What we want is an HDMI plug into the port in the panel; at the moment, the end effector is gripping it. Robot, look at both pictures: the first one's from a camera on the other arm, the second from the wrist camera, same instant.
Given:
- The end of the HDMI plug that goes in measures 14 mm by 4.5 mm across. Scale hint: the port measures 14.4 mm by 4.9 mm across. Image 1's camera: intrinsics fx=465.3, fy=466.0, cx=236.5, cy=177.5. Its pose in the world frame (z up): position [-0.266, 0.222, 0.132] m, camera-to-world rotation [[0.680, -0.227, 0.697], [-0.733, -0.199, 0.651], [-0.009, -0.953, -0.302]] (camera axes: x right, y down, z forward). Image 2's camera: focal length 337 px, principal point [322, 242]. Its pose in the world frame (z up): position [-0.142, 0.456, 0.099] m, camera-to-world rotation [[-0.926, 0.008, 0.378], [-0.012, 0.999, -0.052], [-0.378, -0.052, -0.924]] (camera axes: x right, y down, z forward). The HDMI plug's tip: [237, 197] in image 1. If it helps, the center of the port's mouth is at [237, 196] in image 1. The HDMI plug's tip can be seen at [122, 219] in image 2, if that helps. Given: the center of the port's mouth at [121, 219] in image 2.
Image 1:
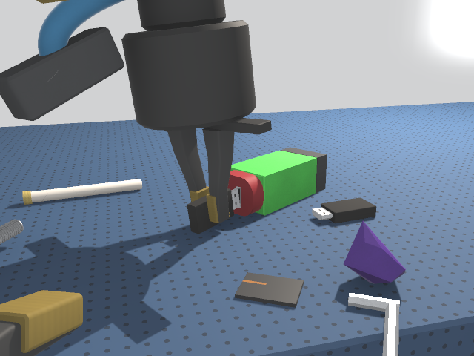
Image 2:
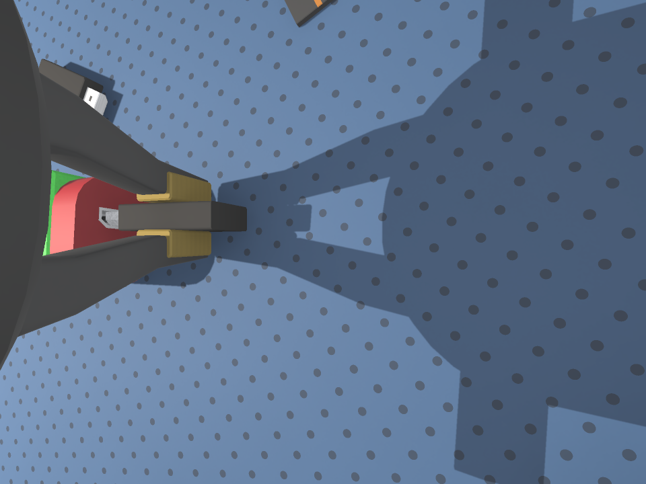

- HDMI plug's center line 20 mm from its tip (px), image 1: [218, 206]
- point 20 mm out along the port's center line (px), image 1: [218, 204]
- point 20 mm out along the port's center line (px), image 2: [163, 217]
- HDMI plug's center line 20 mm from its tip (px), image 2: [168, 218]
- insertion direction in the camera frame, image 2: [-0.93, 0.01, 0.38]
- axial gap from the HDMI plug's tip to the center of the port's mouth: 0.8 mm
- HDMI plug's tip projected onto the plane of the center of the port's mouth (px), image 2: [121, 220]
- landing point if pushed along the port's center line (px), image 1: [237, 196]

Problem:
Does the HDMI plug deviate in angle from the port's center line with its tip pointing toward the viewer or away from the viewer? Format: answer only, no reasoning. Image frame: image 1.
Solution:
toward

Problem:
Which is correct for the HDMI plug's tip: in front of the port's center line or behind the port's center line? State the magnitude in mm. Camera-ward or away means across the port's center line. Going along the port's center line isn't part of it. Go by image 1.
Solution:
0.0 mm

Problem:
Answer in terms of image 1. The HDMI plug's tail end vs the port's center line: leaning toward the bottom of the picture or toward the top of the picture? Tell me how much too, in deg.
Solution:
5 degrees down

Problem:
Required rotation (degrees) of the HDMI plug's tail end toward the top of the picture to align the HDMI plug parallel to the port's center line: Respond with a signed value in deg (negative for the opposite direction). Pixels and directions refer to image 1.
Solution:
+5

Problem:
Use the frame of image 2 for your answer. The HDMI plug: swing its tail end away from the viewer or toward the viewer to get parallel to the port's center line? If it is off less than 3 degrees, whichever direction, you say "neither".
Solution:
toward
